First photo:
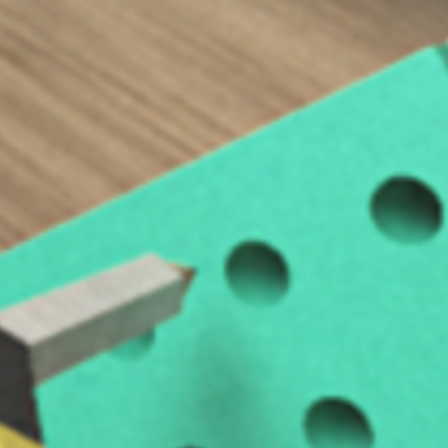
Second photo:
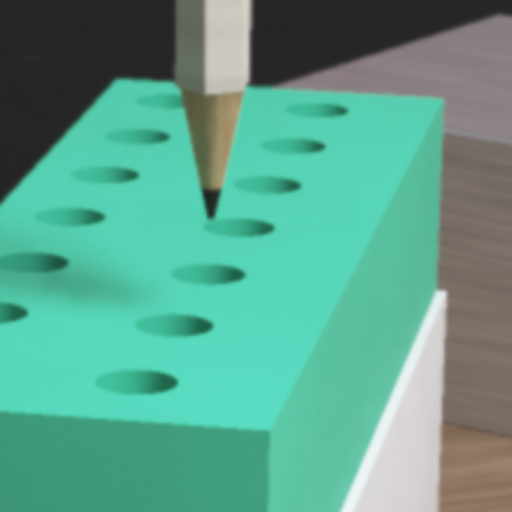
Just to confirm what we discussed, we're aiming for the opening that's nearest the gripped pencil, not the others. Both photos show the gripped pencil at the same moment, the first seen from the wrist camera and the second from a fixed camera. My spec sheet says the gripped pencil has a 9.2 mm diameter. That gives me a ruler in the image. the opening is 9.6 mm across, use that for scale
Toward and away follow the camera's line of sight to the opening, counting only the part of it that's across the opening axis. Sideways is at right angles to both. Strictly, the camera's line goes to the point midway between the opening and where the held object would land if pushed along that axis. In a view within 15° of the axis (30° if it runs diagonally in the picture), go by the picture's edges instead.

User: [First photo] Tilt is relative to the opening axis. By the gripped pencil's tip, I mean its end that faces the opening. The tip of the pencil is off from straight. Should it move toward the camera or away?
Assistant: toward

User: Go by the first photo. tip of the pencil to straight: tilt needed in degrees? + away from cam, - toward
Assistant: -3°

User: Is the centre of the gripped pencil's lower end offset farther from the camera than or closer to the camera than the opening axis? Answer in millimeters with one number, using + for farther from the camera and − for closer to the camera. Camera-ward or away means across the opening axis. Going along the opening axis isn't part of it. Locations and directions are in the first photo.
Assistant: 2.8

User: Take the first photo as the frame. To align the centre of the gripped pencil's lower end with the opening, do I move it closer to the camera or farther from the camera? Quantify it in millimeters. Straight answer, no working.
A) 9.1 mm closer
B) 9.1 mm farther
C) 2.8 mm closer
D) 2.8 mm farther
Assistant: C
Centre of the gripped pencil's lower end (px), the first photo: [194, 271]
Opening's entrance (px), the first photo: [257, 273]
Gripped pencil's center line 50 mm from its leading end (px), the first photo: [47, 336]
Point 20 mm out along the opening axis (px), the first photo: [206, 299]
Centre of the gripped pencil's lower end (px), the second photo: [210, 218]
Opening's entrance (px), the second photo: [174, 325]
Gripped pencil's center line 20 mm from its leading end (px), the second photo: [212, 57]
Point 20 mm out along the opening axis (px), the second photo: [176, 163]
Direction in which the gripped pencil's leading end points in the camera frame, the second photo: [-0.02, 0.91, 0.41]
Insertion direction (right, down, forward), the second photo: [-0.02, 0.94, 0.35]
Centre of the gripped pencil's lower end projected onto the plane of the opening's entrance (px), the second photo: [209, 320]
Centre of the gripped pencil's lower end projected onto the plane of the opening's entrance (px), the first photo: [226, 256]

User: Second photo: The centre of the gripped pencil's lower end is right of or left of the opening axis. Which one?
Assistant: Right

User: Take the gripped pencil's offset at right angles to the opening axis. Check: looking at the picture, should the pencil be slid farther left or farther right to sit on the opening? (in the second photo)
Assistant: Farther left
